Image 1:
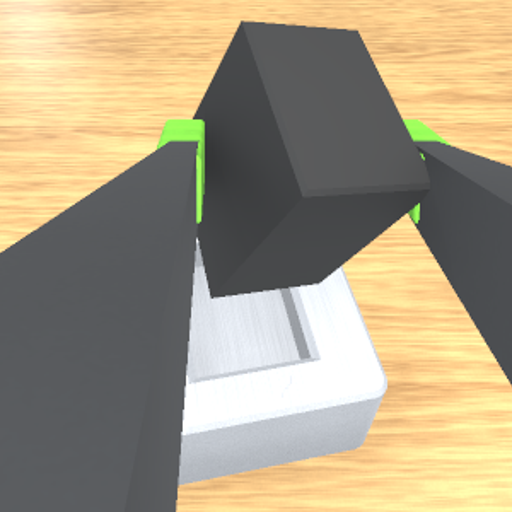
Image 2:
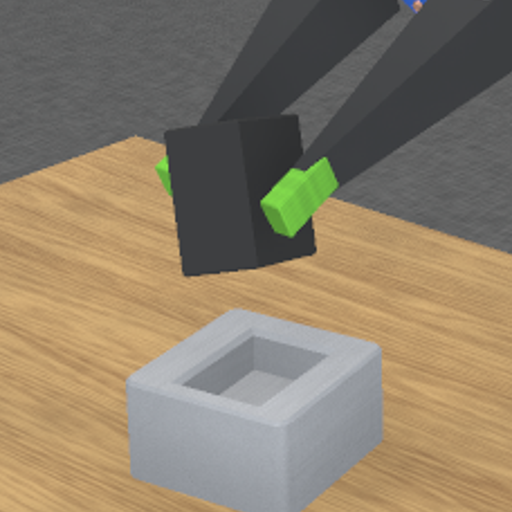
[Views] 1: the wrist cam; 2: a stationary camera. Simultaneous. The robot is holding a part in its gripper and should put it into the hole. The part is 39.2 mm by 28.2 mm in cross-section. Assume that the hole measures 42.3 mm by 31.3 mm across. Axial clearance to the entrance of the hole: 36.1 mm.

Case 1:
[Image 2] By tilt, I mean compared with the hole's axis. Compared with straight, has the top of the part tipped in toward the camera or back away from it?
It has tipped 21 degrees back away from the camera.
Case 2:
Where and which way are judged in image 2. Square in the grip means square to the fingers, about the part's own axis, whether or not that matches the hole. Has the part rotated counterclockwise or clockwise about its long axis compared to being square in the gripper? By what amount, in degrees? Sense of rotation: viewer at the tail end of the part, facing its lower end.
14 deg counterclockwise
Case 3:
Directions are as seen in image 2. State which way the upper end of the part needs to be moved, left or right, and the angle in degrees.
Right, 6 degrees
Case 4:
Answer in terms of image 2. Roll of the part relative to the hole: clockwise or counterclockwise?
counterclockwise
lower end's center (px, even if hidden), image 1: [244, 214]
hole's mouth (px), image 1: [238, 293]
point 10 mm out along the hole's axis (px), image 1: [239, 273]
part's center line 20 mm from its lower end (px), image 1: [276, 174]
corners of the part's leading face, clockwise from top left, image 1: [180, 152], [270, 150], [313, 281], [212, 295]
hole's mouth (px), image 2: [255, 365]
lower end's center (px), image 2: [251, 265]
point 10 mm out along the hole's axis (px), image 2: [254, 338]
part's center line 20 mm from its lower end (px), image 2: [243, 205]
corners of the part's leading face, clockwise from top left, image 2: [186, 277], [246, 263], [313, 254], [257, 268]
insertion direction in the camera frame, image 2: [-0.02, 0.95, 0.30]
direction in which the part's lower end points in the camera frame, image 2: [0.14, 0.99, -0.04]
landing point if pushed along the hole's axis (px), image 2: [254, 364]
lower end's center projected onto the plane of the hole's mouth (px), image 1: [241, 294]
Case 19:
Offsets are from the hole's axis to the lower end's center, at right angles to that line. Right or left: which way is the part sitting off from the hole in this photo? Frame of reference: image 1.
right
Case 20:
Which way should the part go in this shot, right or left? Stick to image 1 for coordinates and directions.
It should go left.
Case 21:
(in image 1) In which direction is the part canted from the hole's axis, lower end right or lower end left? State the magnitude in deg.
20 deg left
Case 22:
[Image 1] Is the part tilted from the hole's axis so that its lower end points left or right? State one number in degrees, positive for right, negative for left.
-20
